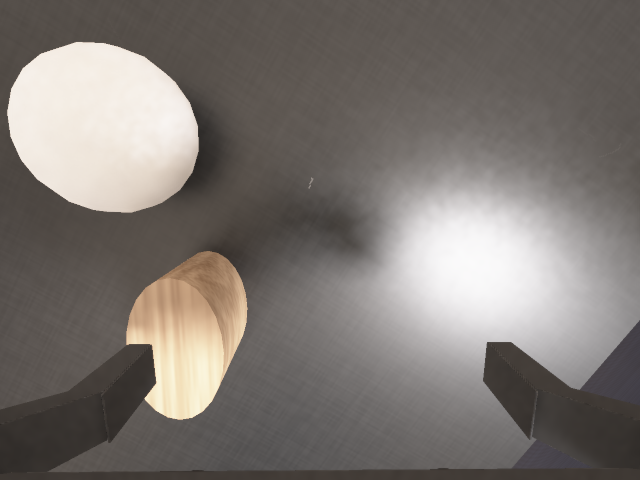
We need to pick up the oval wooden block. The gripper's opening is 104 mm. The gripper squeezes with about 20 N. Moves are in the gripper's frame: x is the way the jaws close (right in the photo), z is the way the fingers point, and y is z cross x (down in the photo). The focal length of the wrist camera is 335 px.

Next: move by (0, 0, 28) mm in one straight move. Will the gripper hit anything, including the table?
Yes
